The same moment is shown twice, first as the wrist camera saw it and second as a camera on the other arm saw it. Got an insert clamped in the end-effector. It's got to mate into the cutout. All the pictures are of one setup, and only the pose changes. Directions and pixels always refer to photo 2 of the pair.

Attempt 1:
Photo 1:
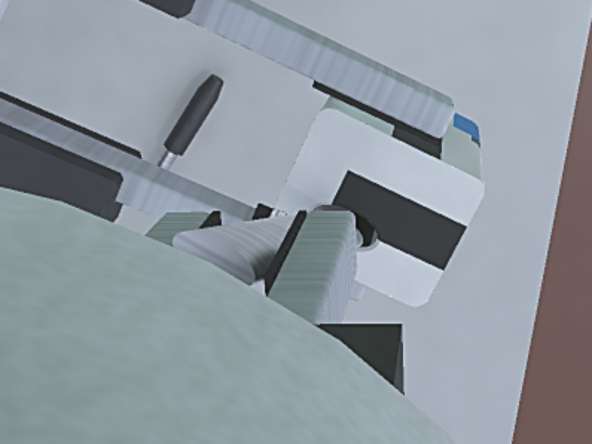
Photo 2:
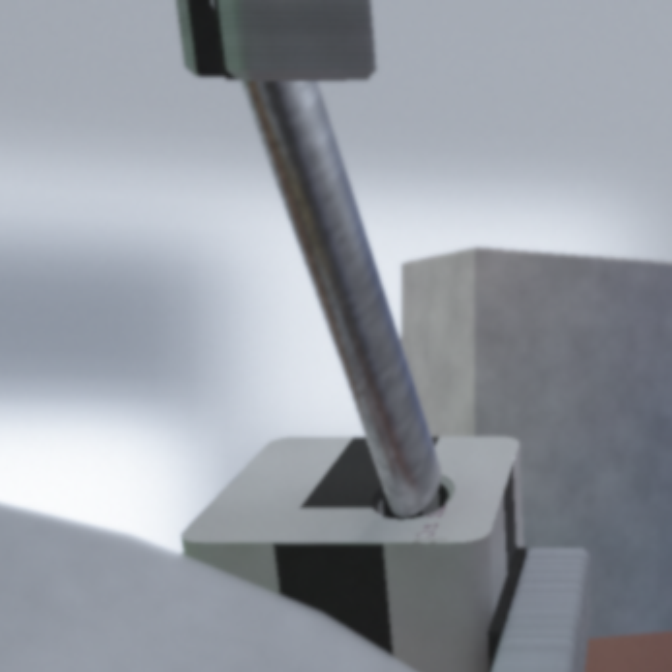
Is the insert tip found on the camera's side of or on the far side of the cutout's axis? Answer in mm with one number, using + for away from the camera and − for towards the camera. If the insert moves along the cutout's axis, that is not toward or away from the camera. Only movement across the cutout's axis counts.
-1.6

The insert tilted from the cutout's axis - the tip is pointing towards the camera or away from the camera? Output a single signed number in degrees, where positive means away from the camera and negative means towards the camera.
+11

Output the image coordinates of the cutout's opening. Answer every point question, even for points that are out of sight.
[413, 494]

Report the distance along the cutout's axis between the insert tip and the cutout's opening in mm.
1.7 mm

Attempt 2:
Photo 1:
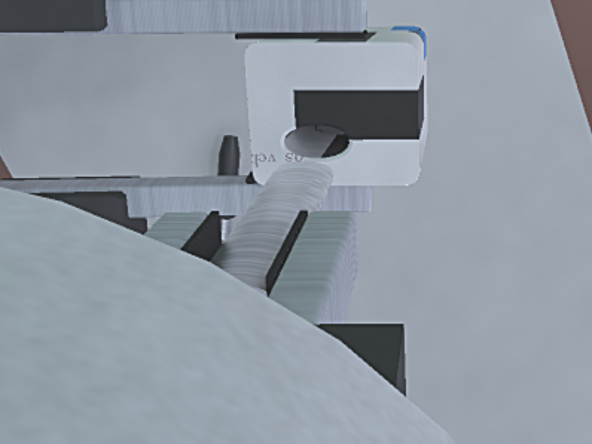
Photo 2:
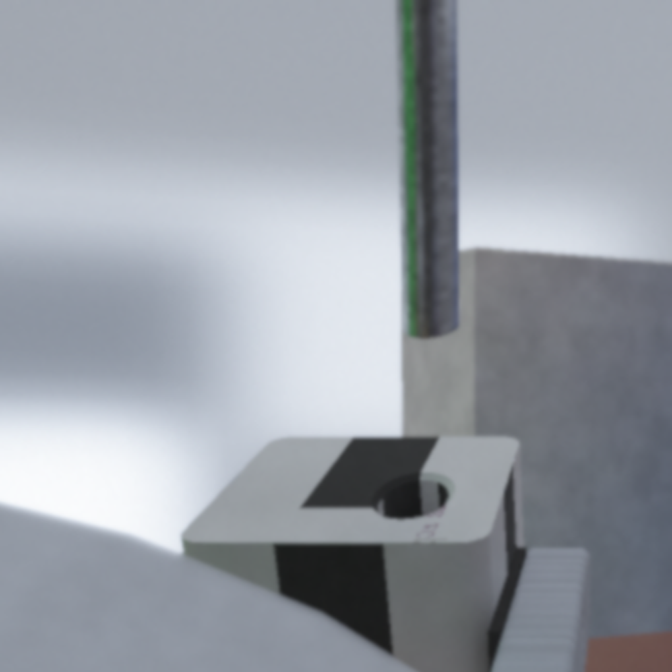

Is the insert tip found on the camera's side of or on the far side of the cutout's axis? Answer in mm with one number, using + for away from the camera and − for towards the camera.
-0.6

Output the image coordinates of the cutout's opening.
[413, 494]

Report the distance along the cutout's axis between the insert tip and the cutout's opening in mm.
19.2 mm
